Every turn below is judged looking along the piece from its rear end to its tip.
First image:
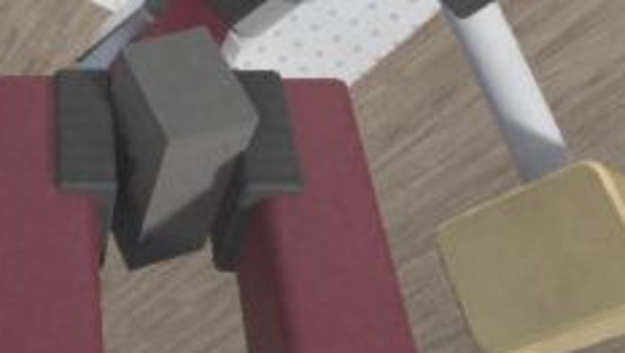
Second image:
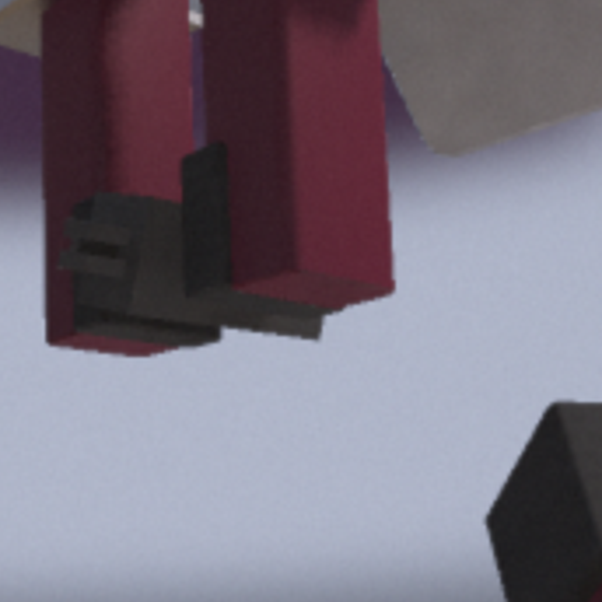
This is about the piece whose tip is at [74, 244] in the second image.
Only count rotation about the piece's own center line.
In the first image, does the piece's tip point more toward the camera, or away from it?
Away
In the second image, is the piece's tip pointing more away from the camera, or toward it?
Toward
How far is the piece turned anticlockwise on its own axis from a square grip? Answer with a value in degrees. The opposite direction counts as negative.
19
